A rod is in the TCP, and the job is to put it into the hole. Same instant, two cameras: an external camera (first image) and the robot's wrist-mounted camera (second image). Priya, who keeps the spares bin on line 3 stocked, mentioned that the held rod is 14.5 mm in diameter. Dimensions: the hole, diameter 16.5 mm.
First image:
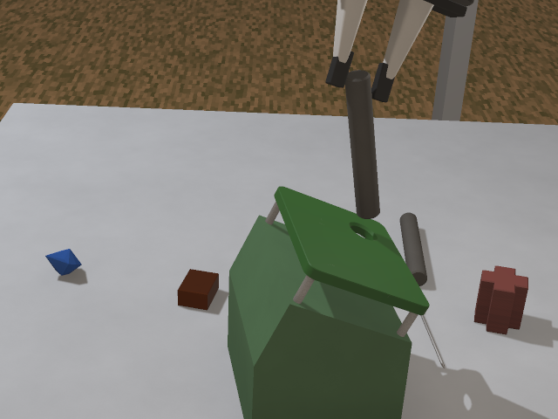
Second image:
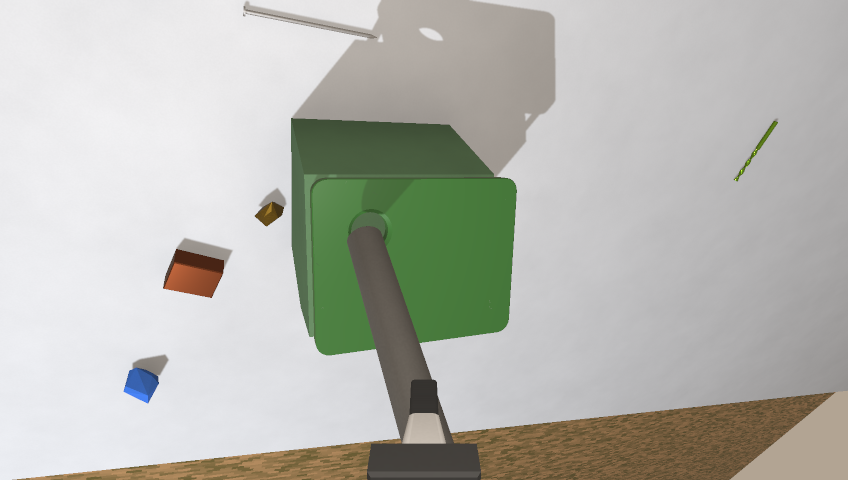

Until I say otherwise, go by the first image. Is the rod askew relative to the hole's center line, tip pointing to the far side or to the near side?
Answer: Far side
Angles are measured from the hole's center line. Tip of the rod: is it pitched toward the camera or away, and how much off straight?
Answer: Away, 20°
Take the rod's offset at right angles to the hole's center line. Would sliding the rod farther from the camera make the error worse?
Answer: Yes
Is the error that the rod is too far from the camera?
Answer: Yes
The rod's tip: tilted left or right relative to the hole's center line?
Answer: Right
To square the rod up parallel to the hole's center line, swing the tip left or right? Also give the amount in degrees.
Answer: Left, 29°
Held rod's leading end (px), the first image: (368, 213)
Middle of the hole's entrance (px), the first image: (363, 231)
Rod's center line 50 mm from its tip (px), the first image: (362, 141)
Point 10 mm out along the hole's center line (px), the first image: (371, 217)
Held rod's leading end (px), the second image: (364, 237)
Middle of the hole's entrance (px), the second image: (370, 231)
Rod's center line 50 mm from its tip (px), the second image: (396, 341)
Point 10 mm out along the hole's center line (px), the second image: (376, 235)
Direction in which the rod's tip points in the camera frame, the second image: [-0.30, -0.71, 0.63]
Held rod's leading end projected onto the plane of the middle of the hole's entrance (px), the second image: (358, 232)
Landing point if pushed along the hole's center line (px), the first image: (360, 226)
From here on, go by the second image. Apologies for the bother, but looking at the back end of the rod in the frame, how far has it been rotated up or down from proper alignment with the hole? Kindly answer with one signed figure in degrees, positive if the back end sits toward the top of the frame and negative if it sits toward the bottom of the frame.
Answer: -34°
